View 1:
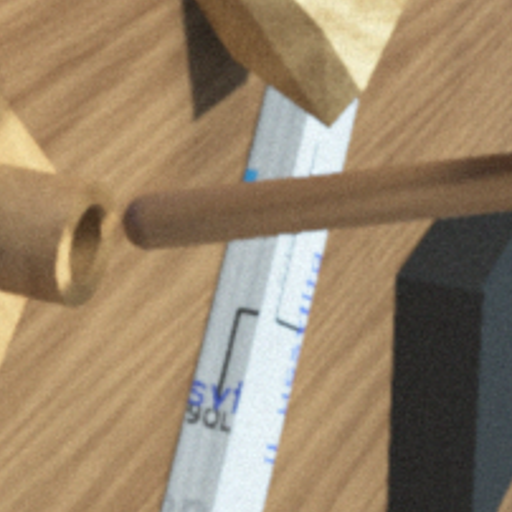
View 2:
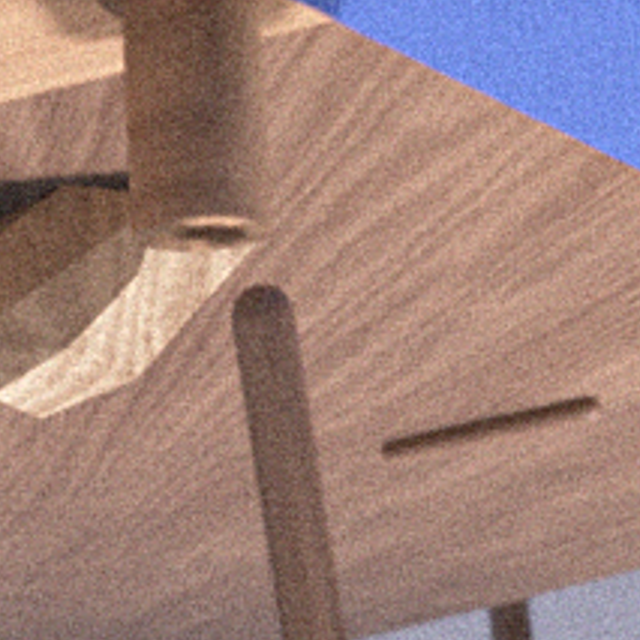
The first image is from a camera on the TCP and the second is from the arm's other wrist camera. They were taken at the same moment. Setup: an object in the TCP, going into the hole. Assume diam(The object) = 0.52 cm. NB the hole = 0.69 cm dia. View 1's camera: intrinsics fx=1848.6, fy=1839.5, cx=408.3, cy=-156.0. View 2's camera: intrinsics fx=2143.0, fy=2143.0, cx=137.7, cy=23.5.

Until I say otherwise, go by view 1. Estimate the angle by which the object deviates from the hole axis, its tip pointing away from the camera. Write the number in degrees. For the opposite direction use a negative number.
-13
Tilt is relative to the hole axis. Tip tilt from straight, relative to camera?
13° toward the camera.
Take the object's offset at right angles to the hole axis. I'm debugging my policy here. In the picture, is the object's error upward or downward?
Upward
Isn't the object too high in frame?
Yes
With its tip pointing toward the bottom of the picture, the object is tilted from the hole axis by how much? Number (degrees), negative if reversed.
17
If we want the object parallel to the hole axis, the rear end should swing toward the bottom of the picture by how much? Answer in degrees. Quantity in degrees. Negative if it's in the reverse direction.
17
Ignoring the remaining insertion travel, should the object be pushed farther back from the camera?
Yes.
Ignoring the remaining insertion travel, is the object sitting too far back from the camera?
No.
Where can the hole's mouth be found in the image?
(88, 244)
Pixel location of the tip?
(123, 224)
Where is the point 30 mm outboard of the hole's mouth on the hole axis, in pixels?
(392, 306)
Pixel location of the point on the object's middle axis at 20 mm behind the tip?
(341, 200)
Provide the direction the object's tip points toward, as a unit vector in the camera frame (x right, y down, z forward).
[-0.99, 0.12, 0.02]
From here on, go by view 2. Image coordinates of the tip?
(257, 285)
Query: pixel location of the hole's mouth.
(202, 235)
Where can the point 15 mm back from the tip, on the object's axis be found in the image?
(287, 467)
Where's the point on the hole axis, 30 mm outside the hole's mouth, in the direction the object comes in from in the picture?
(224, 613)
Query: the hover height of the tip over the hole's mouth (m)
0.0047
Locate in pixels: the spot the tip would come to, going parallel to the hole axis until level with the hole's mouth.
(254, 228)
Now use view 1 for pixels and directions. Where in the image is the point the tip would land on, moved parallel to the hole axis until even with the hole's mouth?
(77, 215)
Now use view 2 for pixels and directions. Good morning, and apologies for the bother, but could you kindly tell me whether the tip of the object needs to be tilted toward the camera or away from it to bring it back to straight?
Away
